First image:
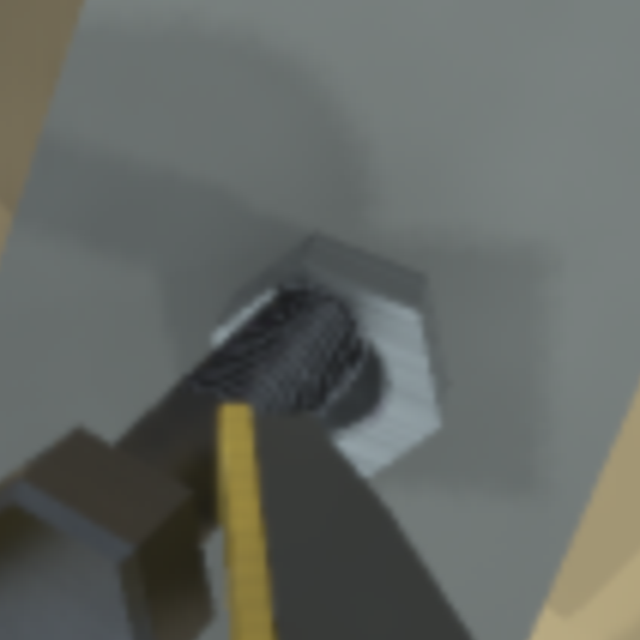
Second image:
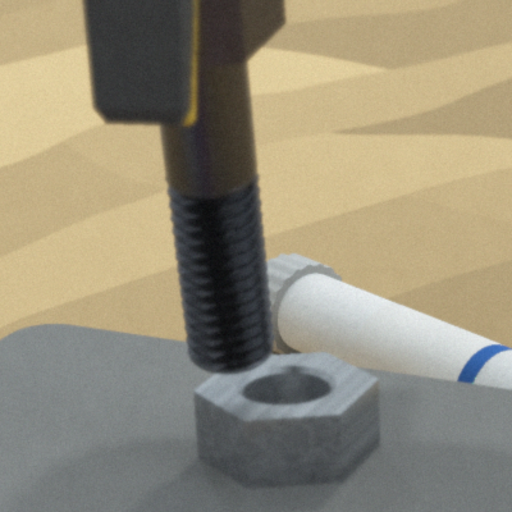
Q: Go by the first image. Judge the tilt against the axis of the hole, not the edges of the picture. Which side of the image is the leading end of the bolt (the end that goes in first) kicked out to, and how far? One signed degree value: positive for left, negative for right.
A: -13°
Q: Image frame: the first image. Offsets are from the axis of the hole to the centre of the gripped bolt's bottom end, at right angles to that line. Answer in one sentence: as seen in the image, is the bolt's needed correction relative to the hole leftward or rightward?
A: Its needed correction is rightward.
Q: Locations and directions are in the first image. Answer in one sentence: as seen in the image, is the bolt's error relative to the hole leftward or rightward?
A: Its error is leftward.
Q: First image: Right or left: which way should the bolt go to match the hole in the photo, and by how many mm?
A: Right, 2.1 mm
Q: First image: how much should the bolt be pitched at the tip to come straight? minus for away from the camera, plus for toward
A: -4°
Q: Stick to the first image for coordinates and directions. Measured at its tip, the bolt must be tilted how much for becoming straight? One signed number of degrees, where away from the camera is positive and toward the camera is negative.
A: +4°
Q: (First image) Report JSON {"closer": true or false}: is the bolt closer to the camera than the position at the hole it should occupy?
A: {"closer": true}
